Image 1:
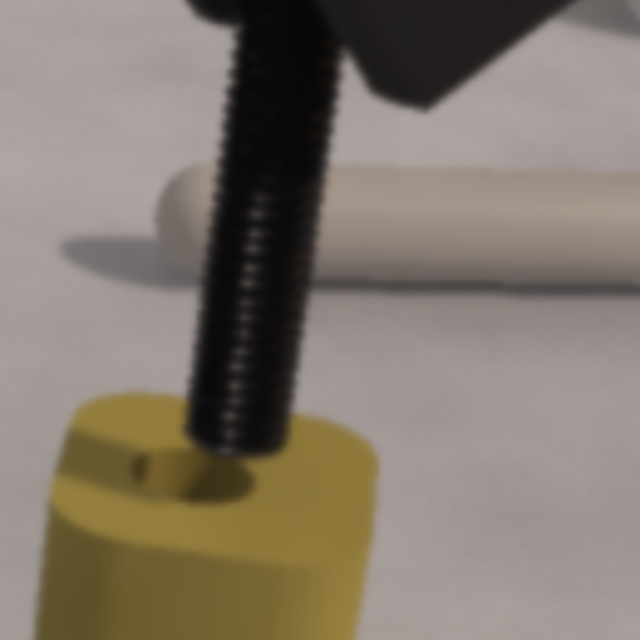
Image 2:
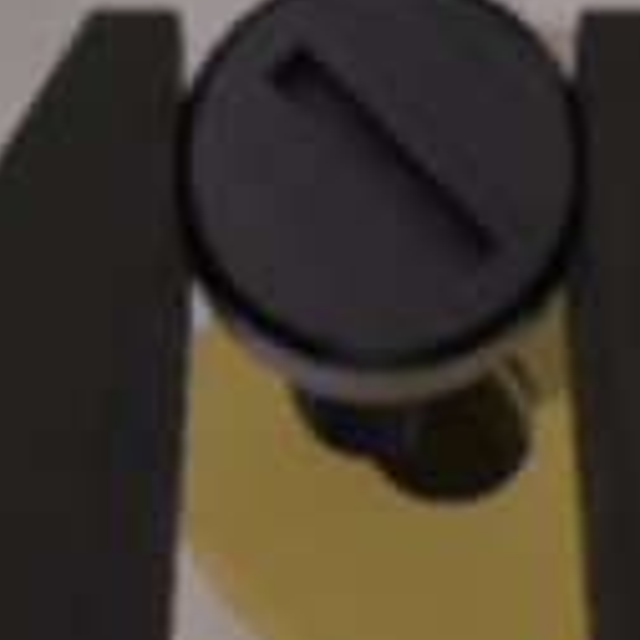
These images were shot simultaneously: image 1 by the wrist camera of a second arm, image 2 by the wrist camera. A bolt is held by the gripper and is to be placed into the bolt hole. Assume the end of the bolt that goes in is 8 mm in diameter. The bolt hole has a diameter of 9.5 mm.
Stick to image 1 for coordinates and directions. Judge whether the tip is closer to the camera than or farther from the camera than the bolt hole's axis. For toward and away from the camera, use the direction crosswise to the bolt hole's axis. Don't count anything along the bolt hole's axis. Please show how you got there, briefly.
Tip at (234, 438), bolt hole at (194, 475)
Gap along the axis ≈ 5.1 mm
Pushed straight in, it lands at (225, 500)
Its miss has a component of 20.2 px closer to the camera
Scale that way ≈ 6.02 px/mm
Offset = 20.2 / 6.02 = 3.4 mm
Answer: Closer
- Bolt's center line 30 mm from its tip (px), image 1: (289, 39)
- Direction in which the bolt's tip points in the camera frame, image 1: [-0.08, 0.88, 0.47]
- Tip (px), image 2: (367, 384)
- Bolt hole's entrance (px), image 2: (447, 414)
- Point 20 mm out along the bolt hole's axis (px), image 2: (462, 336)
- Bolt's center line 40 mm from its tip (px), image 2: (380, 182)
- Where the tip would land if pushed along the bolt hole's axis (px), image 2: (366, 403)
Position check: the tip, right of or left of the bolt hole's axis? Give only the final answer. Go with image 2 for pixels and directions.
Left
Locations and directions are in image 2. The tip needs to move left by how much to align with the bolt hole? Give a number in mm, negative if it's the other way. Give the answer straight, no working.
-4.2
